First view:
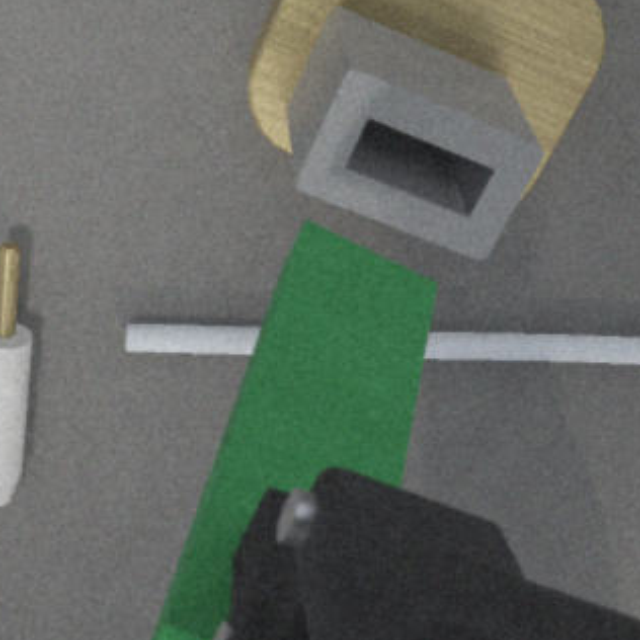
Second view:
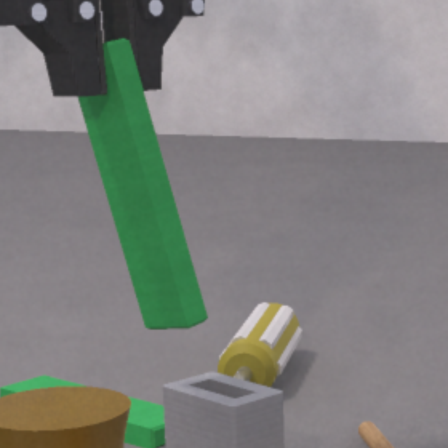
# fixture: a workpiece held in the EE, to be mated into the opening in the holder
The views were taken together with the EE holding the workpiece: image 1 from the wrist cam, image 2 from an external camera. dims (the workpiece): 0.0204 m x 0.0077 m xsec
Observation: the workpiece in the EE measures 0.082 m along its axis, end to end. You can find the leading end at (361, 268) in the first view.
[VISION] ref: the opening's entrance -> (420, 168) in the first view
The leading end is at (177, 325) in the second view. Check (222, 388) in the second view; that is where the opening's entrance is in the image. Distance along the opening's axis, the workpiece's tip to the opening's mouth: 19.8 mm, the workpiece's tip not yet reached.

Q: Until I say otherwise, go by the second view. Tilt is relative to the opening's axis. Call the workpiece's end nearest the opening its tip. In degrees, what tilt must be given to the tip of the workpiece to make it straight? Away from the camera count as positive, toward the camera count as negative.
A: +3.5°
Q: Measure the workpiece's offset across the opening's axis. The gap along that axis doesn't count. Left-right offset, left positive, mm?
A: 12.2 mm
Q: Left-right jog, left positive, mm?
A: -12.2 mm
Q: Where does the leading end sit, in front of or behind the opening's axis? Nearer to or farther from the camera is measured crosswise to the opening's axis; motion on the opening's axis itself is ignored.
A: In front
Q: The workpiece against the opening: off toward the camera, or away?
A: toward the camera
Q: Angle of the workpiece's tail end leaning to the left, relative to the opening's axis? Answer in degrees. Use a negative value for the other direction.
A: +13.1
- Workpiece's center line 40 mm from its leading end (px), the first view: (316, 437)
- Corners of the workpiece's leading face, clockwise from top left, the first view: (310, 224), (429, 281), (411, 312), (294, 256)
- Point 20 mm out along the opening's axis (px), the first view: (439, 227)
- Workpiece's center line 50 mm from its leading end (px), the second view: (128, 158)
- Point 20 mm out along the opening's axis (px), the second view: (219, 322)
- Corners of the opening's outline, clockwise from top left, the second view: (188, 384), (209, 378), (256, 392), (235, 398)
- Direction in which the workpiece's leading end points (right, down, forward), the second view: [0.24, 0.95, 0.21]
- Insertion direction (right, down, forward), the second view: [0.01, 0.97, 0.24]
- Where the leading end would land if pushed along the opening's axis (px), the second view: (180, 391)
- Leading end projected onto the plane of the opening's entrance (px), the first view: (348, 208)
